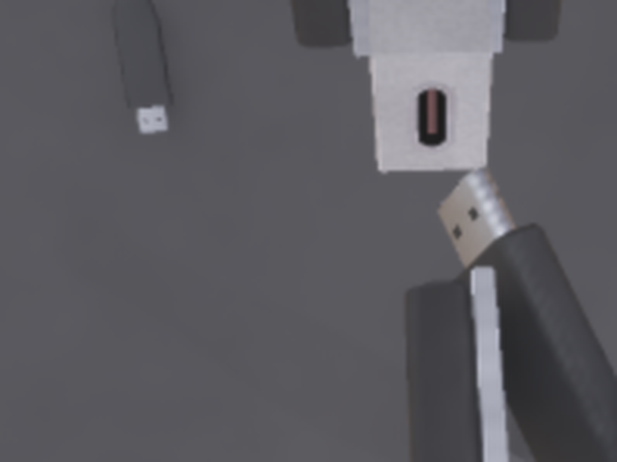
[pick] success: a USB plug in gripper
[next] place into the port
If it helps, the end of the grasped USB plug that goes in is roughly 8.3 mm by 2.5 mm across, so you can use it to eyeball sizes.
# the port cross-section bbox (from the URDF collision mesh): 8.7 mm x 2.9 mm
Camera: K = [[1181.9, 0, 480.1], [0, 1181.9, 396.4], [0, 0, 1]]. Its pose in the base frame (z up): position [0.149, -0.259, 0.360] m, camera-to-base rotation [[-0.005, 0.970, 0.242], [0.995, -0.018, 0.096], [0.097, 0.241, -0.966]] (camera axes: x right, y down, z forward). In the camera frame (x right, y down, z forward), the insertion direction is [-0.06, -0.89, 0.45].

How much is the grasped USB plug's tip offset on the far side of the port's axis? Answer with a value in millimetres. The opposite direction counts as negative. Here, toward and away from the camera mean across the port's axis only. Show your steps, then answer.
Leading end at (460, 188), port at (432, 118)
Gap along the axis ≈ 10.6 mm
Pushed straight in, it lands at (455, 99)
Its miss has a component of 17.9 px nearer to the camera
Scale that way ≈ 6.87 px/mm
Offset = 17.9 / 6.87 = 2.6 mm
Answer: -2.6

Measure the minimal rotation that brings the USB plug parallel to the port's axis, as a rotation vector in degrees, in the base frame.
[16, -15, -18]

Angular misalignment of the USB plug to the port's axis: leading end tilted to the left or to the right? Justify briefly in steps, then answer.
Leading end at (460, 188)
20 mm back along its center line: (555, 382)
If it were straight, that would be at (473, 380)
The difference has a component of 85.4 px to the right
At about 11.44 px/mm, that's 85.4 / 11.44 = 7.5 mm
Its tail end leans asin(7.5 / 20) = 22° that way, so its leading end points to the left
Answer: Left

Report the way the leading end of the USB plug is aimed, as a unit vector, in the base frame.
[-0.83, -0.40, -0.39]

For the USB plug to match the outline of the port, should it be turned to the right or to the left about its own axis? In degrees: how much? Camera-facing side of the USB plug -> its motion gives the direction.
21° left

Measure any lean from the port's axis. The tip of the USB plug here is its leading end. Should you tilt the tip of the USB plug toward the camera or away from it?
away

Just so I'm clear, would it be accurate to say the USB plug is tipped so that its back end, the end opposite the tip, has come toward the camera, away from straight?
No

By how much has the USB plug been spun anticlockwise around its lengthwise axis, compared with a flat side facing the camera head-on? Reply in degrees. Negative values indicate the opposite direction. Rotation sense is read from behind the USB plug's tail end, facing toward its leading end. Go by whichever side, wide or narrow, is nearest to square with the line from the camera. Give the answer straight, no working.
-35

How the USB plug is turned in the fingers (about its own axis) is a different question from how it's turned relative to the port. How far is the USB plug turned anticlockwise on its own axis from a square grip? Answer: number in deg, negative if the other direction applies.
-25

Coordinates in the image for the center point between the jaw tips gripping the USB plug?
(564, 307)

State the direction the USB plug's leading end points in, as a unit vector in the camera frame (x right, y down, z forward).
[-0.43, -0.89, 0.13]

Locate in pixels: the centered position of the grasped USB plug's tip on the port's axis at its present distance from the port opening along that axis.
(436, 206)
